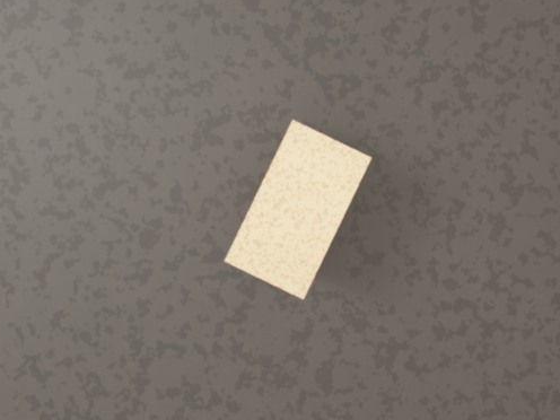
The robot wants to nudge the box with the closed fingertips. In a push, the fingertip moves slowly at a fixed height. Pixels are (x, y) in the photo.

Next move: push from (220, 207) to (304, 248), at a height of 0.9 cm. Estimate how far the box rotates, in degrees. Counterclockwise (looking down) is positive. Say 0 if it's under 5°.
52

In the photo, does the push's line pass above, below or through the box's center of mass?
Below it

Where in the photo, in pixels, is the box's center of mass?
(300, 205)

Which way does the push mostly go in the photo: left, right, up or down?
right
